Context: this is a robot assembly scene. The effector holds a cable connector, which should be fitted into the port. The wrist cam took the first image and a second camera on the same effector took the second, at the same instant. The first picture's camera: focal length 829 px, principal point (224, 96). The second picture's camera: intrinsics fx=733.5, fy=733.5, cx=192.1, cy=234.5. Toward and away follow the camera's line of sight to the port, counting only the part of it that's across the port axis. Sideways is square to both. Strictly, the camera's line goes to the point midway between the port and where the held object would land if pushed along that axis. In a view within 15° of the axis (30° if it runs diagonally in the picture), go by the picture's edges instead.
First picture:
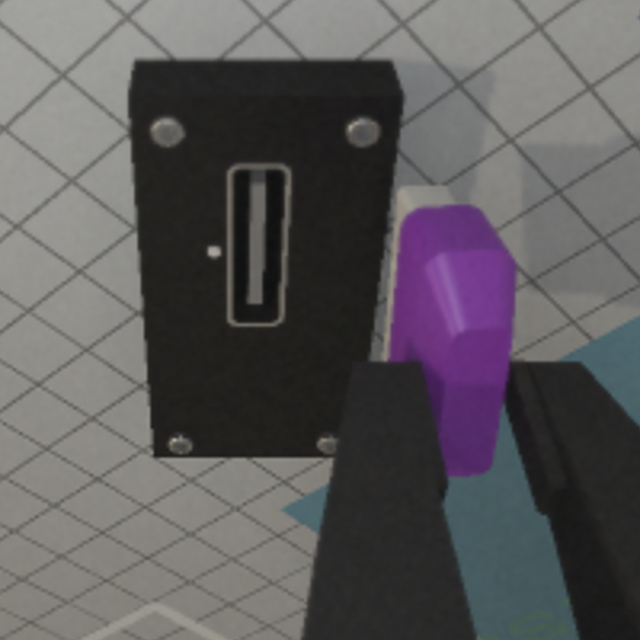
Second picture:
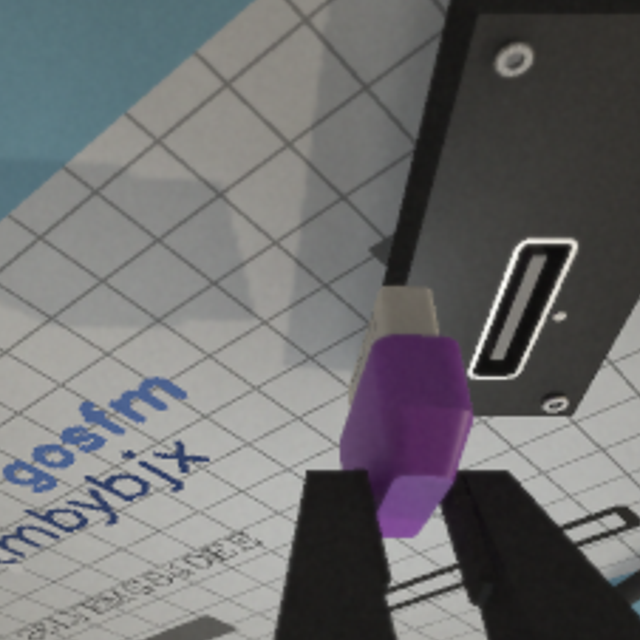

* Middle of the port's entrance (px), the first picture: (257, 250)
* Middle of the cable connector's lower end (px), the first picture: (413, 276)
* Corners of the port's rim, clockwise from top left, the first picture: (232, 168), (286, 168), (278, 322), (231, 322)
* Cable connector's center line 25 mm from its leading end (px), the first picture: (468, 396)
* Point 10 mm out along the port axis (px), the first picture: (259, 296)
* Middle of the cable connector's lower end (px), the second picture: (385, 344)
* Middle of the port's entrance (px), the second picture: (518, 314)
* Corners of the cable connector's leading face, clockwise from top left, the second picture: (380, 284), (432, 286), (389, 393), (346, 390)
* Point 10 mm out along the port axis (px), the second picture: (539, 361)
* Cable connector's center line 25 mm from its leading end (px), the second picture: (405, 497)
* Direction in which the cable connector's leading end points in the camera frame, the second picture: [0.06, -0.76, 0.65]
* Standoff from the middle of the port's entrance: 6.1 mm
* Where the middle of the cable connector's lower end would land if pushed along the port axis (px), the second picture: (377, 315)
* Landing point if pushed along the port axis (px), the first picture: (405, 249)
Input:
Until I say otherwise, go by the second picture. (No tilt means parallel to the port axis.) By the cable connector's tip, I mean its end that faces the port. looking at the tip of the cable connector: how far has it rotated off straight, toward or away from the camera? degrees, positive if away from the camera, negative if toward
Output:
-6°
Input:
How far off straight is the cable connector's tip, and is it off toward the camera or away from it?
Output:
6°, toward the camera
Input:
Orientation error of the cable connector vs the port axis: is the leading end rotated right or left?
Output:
Right
